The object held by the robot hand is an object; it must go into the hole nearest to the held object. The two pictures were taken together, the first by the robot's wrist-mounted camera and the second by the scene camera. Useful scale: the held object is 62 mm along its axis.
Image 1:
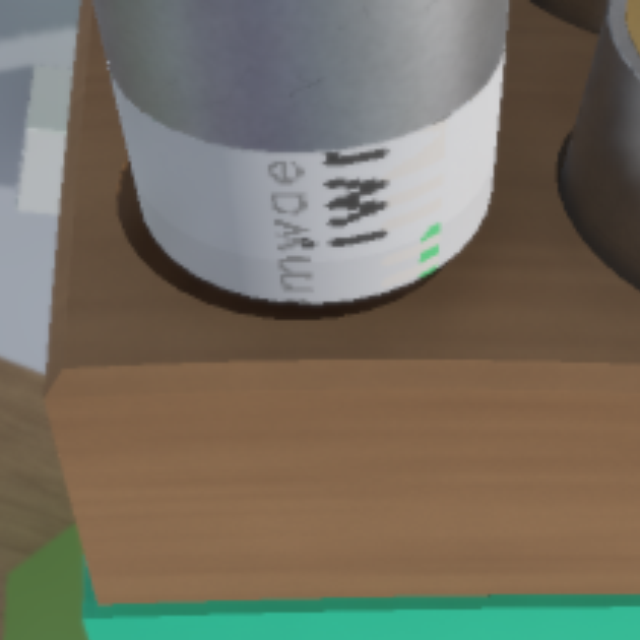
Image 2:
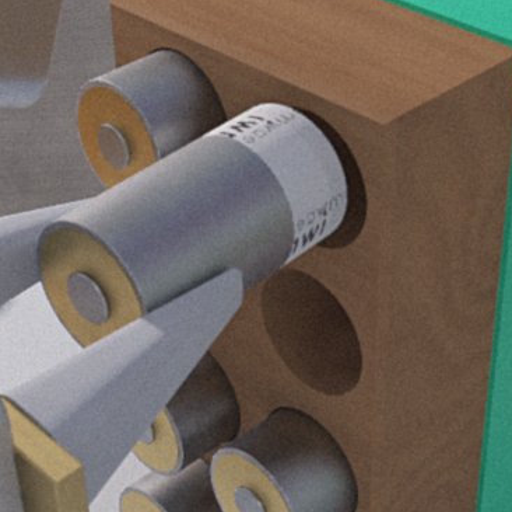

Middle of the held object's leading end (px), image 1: (314, 175)
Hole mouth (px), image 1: (293, 187)
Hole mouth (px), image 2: (310, 178)
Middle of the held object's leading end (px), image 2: (289, 172)
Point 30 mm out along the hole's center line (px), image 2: (212, 231)
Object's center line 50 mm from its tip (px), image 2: (130, 271)
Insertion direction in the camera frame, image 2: [0.73, -0.41, 0.55]
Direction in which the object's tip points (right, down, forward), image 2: [0.67, -0.44, 0.60]
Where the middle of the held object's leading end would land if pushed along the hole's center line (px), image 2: (304, 164)
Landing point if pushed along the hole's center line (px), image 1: (312, 210)

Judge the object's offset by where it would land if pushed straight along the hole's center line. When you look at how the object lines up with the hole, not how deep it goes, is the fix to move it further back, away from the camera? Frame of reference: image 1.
Yes

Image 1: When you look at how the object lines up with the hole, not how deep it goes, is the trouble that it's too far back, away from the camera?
No

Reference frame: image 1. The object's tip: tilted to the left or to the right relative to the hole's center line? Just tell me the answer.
Right

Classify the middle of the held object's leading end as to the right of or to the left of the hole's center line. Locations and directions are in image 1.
Right

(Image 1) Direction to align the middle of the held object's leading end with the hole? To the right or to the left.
Left
